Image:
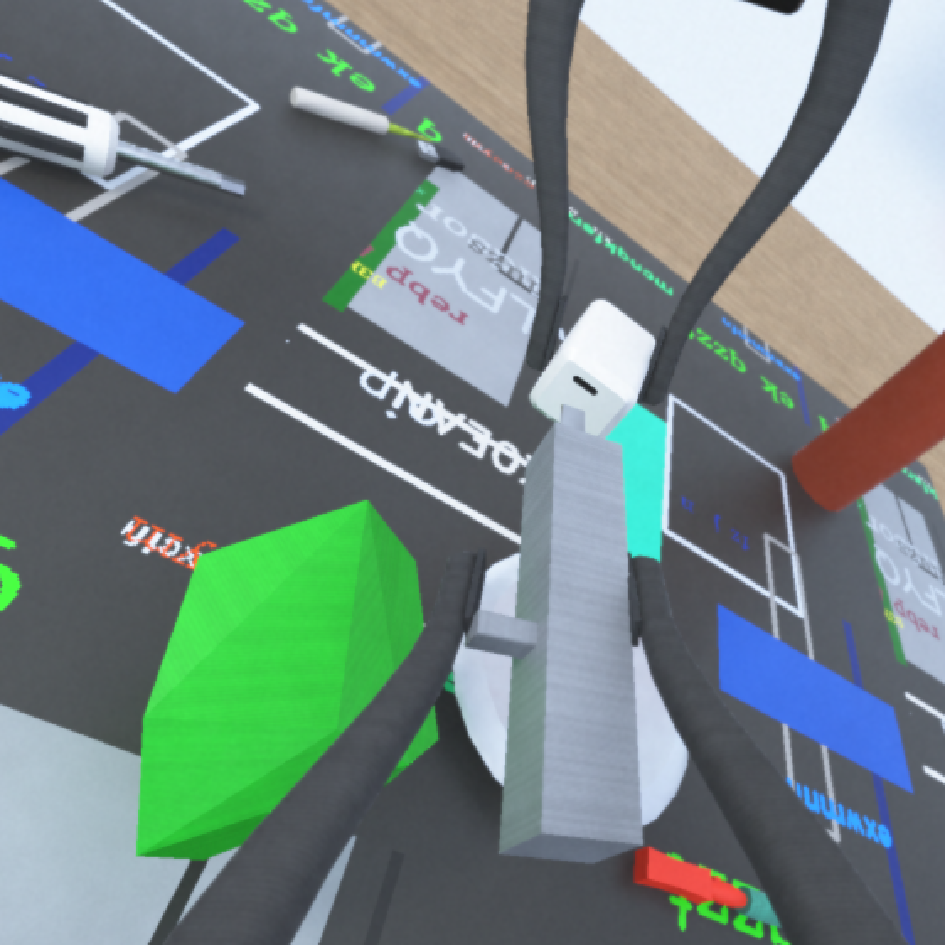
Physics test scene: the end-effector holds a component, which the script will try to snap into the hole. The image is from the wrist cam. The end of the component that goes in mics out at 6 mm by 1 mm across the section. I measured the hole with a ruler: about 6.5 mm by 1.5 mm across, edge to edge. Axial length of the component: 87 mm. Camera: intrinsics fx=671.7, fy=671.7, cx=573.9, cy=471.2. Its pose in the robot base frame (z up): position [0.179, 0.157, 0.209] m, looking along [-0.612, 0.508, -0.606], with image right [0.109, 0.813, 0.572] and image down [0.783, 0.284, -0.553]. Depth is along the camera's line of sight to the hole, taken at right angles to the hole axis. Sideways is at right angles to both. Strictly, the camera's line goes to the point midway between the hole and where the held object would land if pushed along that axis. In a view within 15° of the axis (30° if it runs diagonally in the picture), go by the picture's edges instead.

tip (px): (573, 408)
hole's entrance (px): (585, 385)
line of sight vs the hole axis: 30 deg
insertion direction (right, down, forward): [0.24, -0.55, 0.80]
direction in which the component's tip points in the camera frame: [0.01, -0.77, 0.64]
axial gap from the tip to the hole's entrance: 11.5 mm
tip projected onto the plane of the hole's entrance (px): (584, 385)
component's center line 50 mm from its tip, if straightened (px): (499, 554)
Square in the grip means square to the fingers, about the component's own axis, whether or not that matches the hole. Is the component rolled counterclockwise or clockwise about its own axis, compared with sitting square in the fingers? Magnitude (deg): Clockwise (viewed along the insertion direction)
clockwise, 24 deg
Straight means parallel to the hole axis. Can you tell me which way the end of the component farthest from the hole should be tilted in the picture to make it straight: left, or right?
Left
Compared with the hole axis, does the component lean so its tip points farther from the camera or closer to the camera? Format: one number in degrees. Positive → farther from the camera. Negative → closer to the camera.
-10
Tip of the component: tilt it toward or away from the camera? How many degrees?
Away, 10°
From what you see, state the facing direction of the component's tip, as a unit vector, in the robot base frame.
[-0.99, 0.11, 0.04]
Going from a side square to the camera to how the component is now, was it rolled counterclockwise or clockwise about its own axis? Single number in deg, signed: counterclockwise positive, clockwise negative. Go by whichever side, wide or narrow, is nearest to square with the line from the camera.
-26
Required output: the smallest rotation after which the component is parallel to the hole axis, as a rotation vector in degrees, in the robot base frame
[-1, -5, -20]
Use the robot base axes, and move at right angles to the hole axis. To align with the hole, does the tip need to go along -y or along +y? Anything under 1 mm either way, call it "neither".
neither
